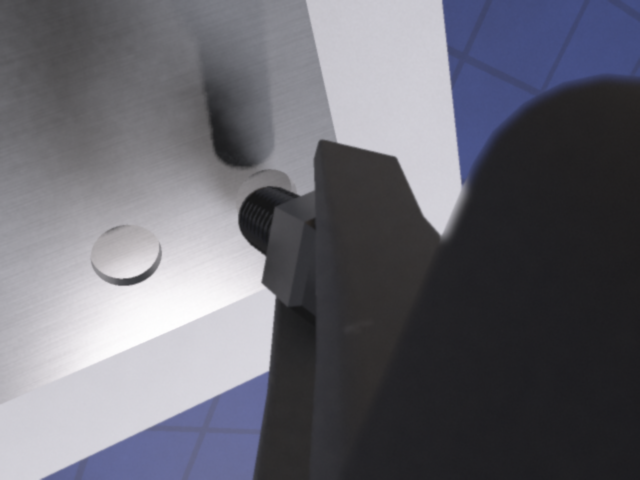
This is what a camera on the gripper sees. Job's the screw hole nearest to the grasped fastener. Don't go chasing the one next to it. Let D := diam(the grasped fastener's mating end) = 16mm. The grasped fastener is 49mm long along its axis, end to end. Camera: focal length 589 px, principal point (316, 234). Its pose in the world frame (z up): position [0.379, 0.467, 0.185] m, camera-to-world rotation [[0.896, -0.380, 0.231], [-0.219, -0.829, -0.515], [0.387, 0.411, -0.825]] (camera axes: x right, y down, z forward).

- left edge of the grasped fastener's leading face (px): (239, 222)
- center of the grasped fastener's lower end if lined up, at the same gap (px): (281, 216)
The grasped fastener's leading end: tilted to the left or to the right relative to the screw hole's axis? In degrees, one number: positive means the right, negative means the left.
-2.3
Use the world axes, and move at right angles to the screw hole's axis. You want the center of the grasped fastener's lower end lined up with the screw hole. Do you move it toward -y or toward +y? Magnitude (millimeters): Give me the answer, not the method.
1.4 mm -y
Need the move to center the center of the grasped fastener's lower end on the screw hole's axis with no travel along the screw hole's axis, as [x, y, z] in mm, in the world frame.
[3.4, -1.4, 0.0]
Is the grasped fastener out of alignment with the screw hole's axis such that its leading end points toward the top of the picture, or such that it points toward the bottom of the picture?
down
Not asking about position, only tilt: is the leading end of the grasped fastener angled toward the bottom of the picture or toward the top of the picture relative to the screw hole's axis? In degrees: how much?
11.1° down
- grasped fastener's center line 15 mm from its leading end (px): (291, 230)
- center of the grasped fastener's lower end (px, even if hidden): (267, 217)
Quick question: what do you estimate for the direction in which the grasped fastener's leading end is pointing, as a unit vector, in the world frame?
[-0.08, -0.18, -0.98]
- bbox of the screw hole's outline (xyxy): [235, 169, 296, 229]
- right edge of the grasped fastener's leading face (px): (295, 212)
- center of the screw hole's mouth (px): (267, 199)
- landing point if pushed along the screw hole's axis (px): (253, 200)
